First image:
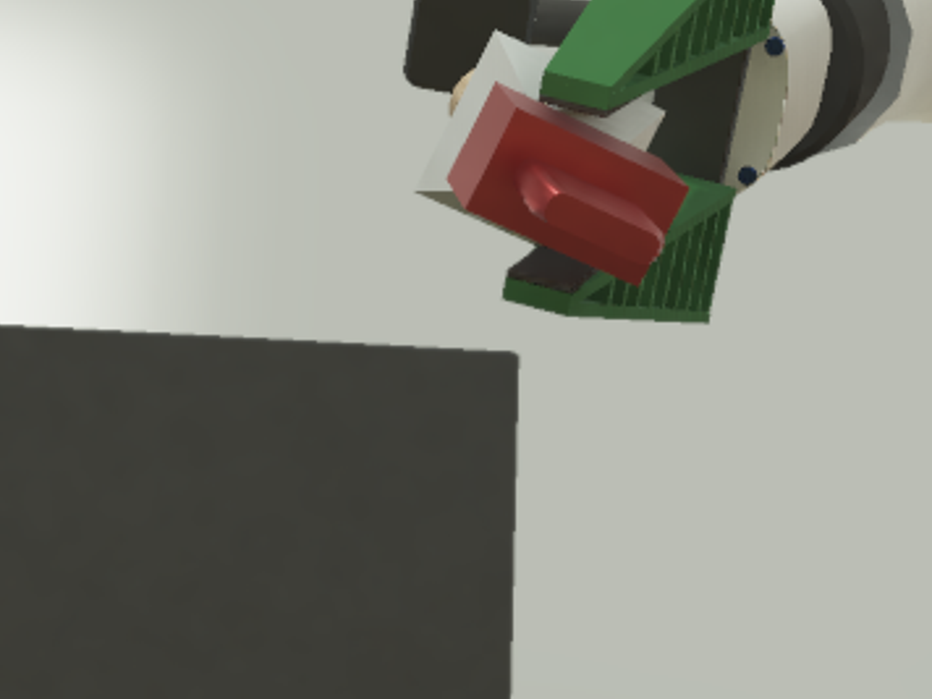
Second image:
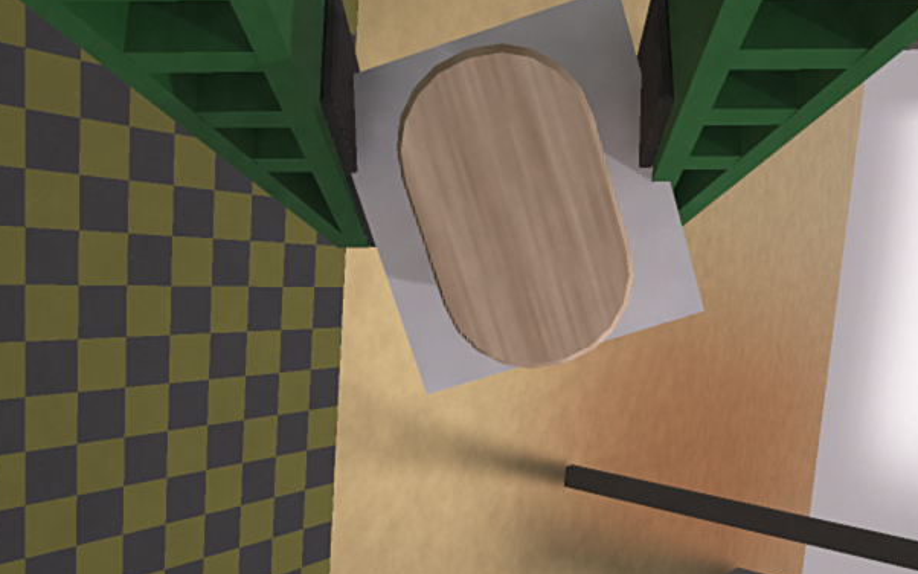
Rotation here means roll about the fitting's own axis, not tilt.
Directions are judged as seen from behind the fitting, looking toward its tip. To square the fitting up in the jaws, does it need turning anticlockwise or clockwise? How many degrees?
17° clockwise
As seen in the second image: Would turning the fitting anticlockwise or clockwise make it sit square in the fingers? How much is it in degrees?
17° clockwise
